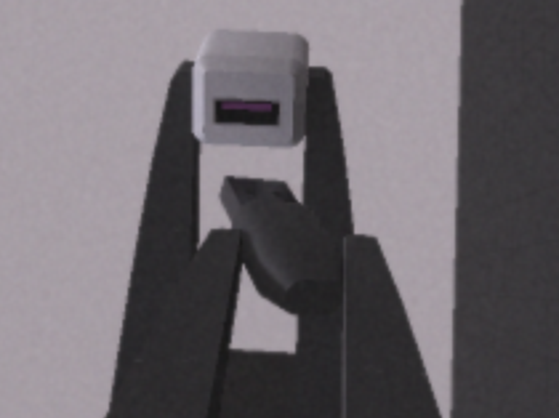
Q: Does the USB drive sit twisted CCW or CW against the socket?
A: It sits twisted 14° CW.
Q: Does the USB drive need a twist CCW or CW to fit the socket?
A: It needs a 14° twist CCW.
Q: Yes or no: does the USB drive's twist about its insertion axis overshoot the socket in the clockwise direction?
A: Yes
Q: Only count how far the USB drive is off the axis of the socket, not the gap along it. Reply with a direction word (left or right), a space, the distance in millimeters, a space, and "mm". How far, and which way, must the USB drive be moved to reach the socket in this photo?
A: left 4.0 mm
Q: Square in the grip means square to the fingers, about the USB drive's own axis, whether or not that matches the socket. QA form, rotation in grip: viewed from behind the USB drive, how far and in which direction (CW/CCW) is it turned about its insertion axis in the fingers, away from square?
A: 14° CW
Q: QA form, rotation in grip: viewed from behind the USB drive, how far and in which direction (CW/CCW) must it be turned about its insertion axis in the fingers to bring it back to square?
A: 14° CCW
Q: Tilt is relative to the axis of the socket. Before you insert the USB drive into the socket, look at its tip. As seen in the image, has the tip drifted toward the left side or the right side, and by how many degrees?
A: The left side, 21 degrees
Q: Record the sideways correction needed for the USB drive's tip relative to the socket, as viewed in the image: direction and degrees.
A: Right, 21°
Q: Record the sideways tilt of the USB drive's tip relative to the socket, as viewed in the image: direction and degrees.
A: Left, 21°
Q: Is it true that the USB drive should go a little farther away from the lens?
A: No
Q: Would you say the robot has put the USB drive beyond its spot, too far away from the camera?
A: Yes
